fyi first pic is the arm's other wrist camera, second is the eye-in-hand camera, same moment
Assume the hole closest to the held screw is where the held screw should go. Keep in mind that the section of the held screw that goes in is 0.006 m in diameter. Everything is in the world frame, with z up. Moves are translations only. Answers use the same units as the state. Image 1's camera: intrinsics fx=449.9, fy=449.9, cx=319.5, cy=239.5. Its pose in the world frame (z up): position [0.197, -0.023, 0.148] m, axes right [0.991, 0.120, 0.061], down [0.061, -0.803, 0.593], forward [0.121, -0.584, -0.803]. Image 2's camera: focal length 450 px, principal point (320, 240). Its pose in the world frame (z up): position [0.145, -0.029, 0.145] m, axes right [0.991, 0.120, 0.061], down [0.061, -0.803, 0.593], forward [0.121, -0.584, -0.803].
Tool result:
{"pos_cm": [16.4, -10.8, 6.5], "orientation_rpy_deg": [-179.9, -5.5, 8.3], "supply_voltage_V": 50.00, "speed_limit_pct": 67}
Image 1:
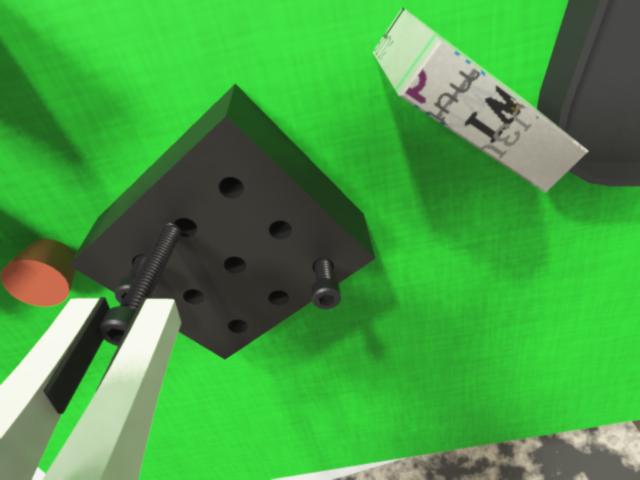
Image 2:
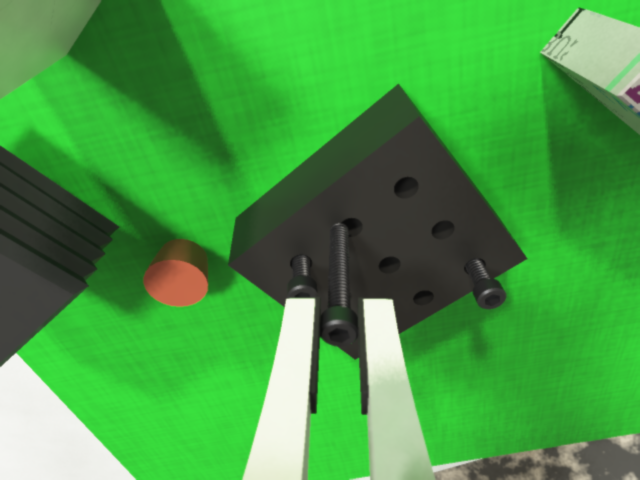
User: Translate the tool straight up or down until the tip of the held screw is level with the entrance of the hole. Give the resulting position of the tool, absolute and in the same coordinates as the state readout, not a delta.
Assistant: [16.4, -10.8, 6.4]

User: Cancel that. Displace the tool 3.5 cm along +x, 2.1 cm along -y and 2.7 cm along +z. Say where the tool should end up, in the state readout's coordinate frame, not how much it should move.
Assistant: [19.9, -12.9, 9.2]
